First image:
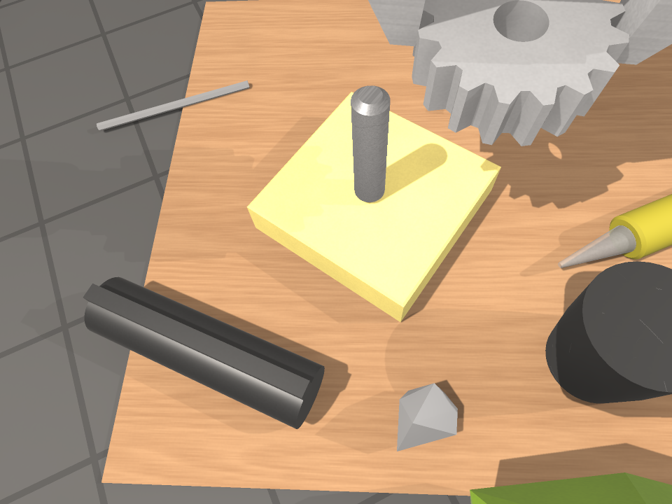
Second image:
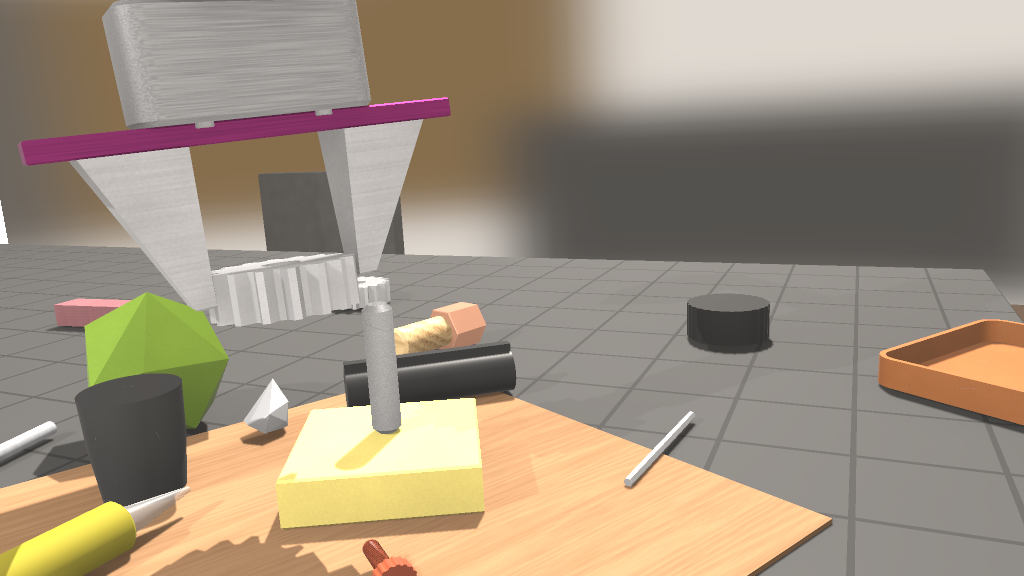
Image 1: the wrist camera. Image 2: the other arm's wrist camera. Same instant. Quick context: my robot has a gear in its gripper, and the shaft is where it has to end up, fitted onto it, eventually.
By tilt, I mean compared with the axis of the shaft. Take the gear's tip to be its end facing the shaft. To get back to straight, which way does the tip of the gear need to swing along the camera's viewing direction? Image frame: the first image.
Toward the camera
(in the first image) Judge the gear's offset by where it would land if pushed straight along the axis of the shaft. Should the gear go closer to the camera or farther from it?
Closer
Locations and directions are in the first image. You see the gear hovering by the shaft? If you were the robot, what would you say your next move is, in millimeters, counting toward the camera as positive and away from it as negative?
+9.6 mm
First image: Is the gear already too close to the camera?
No
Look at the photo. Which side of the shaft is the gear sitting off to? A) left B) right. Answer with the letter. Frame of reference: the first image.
B
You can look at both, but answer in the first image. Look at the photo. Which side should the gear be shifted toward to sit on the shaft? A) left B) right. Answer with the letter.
A
